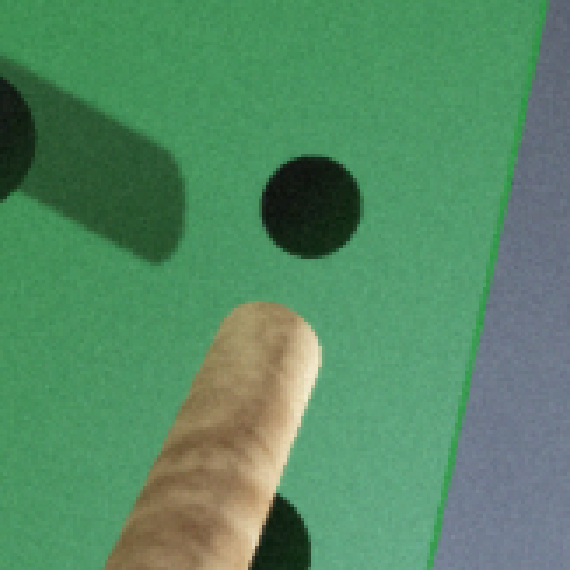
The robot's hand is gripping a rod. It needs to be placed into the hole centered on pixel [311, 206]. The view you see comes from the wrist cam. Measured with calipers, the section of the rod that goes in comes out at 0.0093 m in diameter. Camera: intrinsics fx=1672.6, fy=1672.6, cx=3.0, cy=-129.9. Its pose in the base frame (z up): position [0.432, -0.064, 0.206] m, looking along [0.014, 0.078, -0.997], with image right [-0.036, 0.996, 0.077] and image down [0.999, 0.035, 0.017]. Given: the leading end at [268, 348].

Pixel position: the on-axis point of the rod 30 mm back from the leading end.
[183, 552]

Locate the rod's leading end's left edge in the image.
[217, 338]

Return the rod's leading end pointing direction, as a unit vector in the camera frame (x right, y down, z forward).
[0.35, -0.24, 0.91]

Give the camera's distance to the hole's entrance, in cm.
16.8 cm

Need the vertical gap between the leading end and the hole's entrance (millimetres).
11.4 mm

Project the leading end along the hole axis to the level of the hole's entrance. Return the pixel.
[240, 313]

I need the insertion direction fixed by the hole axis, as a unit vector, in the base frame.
[0.00, 0.00, -1.00]

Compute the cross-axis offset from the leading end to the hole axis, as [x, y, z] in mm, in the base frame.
[-10.4, 6.5, 0.0]

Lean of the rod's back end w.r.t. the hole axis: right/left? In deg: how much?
Left, 25°

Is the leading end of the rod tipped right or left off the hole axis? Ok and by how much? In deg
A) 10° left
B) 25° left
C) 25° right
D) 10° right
C

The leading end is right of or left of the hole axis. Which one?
Left

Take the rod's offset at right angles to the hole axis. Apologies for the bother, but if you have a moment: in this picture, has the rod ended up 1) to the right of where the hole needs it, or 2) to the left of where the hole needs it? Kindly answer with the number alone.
2

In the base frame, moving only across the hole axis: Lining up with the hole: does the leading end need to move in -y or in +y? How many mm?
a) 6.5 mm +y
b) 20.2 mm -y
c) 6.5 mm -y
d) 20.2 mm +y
a

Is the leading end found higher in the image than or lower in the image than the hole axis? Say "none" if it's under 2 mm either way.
Lower

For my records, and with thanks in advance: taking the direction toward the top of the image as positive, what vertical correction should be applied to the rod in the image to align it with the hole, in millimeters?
+10.2 mm

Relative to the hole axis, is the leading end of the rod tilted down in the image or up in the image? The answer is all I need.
Up

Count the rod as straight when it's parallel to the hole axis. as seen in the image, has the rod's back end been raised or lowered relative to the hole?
it's been lowered.

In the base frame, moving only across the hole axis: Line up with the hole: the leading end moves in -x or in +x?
-x
